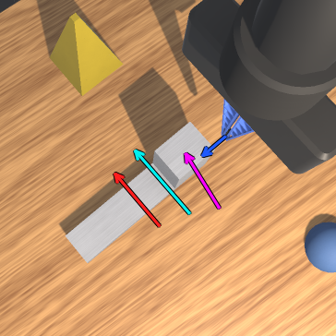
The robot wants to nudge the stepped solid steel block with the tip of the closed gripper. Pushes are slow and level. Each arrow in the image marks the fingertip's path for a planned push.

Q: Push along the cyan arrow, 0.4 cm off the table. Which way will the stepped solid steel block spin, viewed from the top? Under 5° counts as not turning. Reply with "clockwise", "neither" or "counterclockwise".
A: counterclockwise
